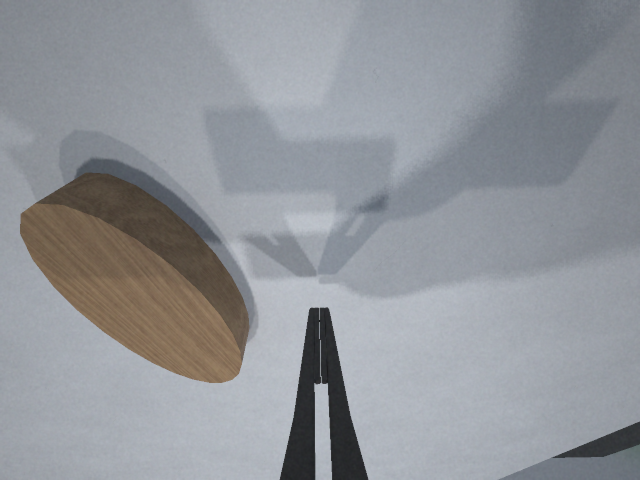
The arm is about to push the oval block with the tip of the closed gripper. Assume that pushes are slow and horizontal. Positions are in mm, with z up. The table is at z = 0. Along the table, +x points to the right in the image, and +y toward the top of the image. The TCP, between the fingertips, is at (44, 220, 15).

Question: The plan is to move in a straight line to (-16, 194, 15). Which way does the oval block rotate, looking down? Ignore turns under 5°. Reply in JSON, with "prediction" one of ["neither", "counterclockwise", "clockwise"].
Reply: {"prediction": "clockwise"}

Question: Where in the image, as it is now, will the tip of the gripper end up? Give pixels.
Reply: (202, 342)

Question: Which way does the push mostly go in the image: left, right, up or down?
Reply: left

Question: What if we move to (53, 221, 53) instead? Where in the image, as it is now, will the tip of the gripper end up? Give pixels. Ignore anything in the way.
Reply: (345, 399)

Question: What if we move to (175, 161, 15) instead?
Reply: (532, 364)

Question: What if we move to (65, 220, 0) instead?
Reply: (359, 284)
